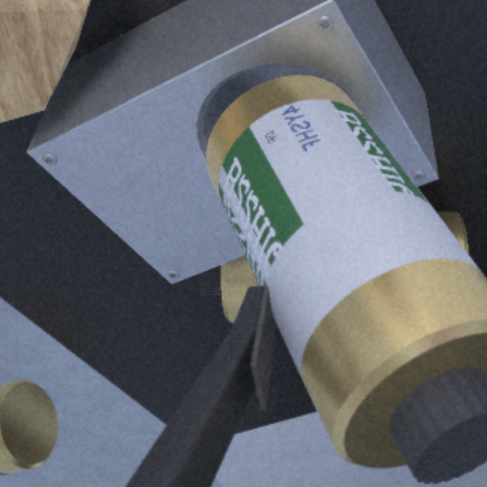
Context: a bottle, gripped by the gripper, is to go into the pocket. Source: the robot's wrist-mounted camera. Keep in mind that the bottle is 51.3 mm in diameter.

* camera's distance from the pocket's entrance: 25.1 cm
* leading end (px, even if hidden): (283, 143)
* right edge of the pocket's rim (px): (359, 143)
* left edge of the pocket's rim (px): (202, 130)

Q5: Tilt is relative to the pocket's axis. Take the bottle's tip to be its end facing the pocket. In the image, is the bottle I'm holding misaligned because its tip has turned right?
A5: No

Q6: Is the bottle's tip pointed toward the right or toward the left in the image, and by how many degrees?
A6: Toward the left, 22°

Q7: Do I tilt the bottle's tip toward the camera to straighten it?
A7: Yes.

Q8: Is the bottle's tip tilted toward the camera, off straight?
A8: No.
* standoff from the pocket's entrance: 10.9 mm

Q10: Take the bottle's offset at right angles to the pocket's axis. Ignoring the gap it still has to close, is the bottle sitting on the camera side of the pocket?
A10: Yes

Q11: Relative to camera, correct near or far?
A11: Far
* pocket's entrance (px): (282, 137)
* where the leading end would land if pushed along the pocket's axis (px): (284, 122)
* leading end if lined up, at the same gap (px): (280, 157)
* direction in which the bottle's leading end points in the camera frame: [-0.40, -0.65, 0.65]
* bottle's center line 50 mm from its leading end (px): (343, 244)
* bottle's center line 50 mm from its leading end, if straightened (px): (275, 258)

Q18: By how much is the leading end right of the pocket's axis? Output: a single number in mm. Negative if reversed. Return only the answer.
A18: 0.5
